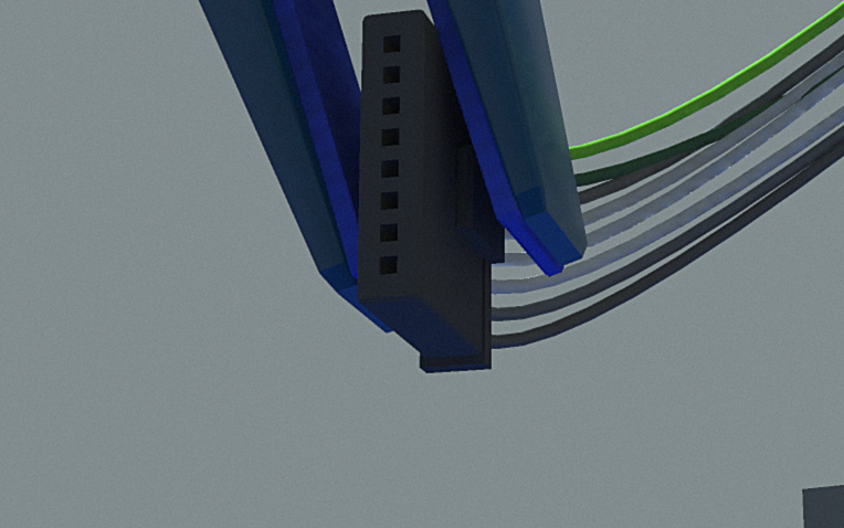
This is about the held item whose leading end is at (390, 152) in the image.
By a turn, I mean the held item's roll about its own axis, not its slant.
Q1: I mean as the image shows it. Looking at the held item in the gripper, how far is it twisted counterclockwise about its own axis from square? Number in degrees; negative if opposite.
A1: -17
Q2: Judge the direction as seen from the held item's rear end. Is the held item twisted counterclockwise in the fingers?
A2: Yes
